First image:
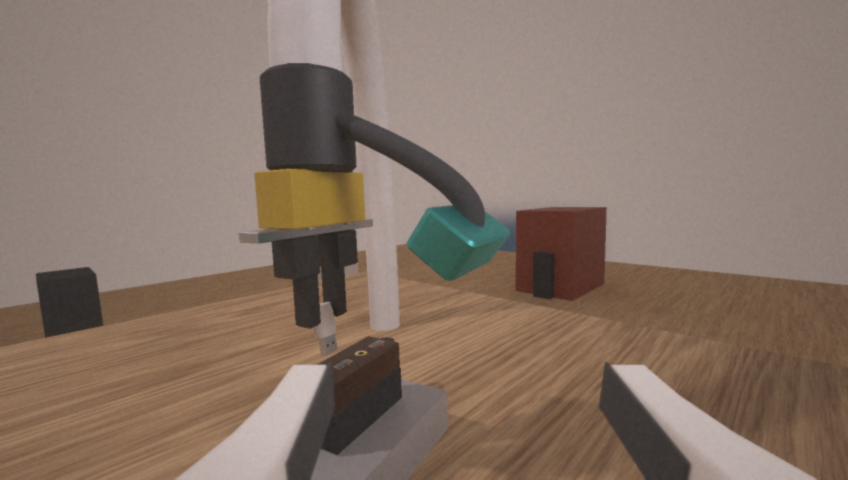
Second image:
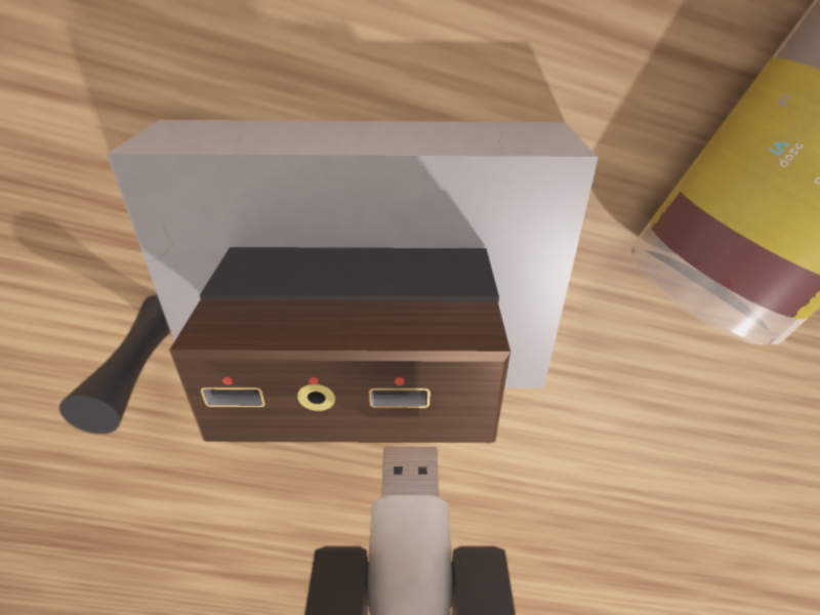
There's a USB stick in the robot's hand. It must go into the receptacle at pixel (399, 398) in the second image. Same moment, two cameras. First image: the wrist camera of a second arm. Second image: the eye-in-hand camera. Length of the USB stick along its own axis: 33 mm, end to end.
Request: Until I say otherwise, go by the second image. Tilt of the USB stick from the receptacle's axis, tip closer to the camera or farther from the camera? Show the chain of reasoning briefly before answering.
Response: Tip at [410, 451]
30 mm back along its center line: [409, 602]
If it were straight, that would be at [410, 591]
The difference has a component of 13.5 px farther from the camera
At about 2.56 px/mm, that's 13.5 / 2.56 = 5.3 mm
Its rear end leans asin(5.3 / 30) = 10° that way, so its tip points closer to the camera
Final answer: closer
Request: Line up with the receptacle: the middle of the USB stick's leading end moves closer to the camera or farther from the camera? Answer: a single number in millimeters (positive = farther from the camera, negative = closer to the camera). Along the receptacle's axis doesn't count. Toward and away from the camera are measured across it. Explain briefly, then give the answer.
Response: The second image: tip at [410, 451], receptacle at [399, 398]
The first image: tip at [329, 352], receptacle at [343, 363]
Let g be the gap along the axis, d the offset away from the second image's camera, and s the offset to the right in the second image
s ≈ 2.6 mm
In the second image it looks 11.7 mm out along the axis: 0.72 g + 0.69 d - 0.01 s = 11.7
In the first image it looks -8.6 mm across the axis (right is positive): -0.73 d - 0.68 s = -8.6
Solving: g = 7.3 mm, d = 9.4 mm
Final answer: -9.4
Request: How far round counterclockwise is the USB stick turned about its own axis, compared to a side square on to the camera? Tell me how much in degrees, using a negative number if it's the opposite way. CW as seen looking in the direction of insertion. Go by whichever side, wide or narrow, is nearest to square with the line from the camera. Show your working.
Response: Across its tip, its midline runs from [383, 451] to [436, 451]
Square to the camera, that would run from [383, 451] to [436, 451]
So it's rolled about 0°
Final answer: 0
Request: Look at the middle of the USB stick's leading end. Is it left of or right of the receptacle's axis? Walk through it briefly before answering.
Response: Tip at [410, 451], receptacle at [399, 398]
Gap along the axis ≈ 7.4 mm
Pushed straight in, it lands at [410, 425]
Its miss has a component of 11.1 px right
Scale that way ≈ 4.29 px/mm
Offset = 11.1 / 4.29 = 2.6 mm
Final answer: right
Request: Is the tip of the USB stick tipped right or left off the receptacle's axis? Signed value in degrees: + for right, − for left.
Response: 0
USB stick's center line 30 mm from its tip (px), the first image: [321, 309]
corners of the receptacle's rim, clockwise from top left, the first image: [333, 366], [346, 359], [352, 360], [339, 368]
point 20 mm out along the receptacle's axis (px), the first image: [341, 335]
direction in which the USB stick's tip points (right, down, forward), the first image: [0.18, 0.98, 0.03]
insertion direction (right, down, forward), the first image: [0.03, 0.99, 0.12]
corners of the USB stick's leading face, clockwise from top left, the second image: [383, 446], [437, 446], [436, 455], [384, 455]
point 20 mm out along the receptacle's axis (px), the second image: [397, 474]
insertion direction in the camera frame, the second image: [0.00, -0.58, 0.81]
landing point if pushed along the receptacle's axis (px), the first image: [330, 362]
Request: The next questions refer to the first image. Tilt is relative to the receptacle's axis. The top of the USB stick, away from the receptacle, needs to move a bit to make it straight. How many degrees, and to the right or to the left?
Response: 7° to the right
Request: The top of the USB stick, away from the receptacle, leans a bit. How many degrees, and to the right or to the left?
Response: 7° to the left
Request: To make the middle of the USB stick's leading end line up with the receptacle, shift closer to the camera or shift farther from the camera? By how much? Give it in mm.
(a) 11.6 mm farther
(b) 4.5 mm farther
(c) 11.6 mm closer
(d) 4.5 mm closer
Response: d
